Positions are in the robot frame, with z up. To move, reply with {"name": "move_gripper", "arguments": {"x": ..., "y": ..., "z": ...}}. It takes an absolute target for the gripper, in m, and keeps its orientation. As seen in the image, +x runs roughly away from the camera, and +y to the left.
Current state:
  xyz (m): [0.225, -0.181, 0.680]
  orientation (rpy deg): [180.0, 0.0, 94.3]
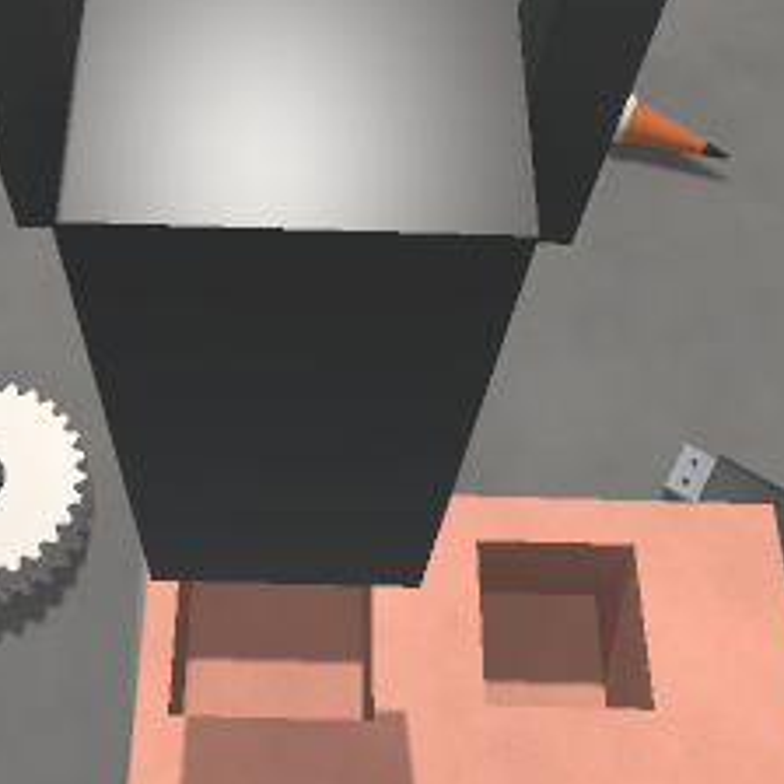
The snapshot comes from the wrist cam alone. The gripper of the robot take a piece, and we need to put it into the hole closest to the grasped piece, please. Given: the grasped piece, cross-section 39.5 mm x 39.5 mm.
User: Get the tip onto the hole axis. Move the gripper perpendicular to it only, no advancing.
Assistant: {"name": "move_gripper", "arguments": {"x": 0.220, "y": -0.179, "z": 0.680}}
